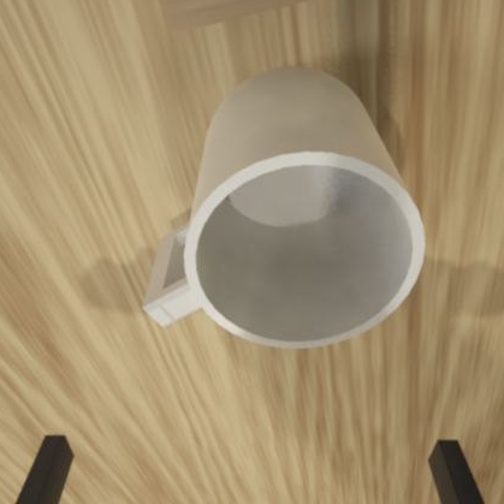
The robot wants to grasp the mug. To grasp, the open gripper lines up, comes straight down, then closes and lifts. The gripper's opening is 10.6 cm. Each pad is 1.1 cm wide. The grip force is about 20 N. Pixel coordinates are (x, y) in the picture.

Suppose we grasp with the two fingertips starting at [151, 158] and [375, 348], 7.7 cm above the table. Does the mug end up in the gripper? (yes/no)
yes
